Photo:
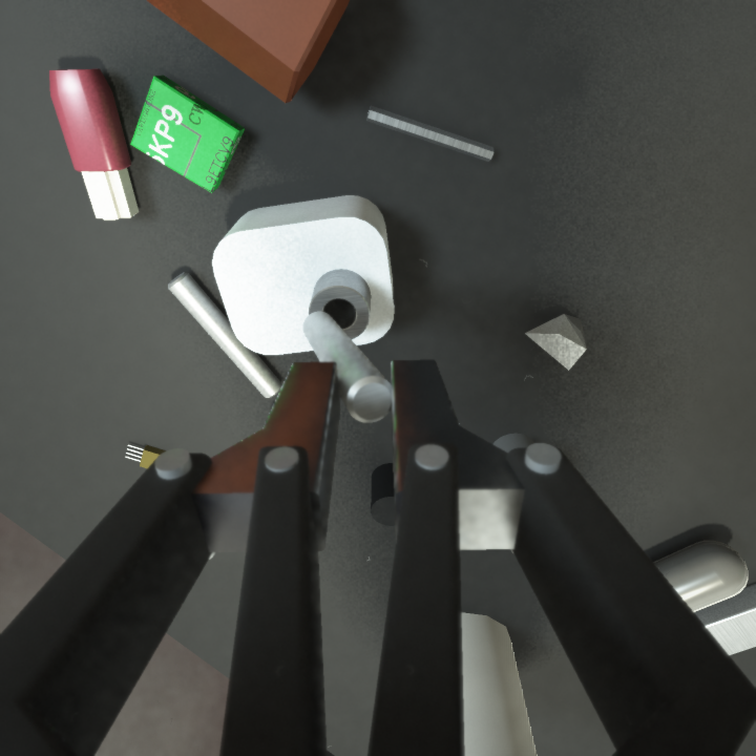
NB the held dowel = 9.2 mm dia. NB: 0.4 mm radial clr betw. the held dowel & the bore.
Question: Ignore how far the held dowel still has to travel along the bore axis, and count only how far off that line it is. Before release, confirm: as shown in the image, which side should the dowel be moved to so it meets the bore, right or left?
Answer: Right

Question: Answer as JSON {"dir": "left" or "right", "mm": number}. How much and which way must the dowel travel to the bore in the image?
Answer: {"dir": "right", "mm": 5}

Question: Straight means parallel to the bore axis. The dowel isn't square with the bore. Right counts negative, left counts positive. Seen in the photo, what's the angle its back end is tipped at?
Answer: -13°

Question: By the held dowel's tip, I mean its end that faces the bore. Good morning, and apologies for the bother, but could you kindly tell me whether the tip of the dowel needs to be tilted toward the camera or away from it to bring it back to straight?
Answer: Toward

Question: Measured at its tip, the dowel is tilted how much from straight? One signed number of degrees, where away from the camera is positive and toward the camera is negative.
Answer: +16°
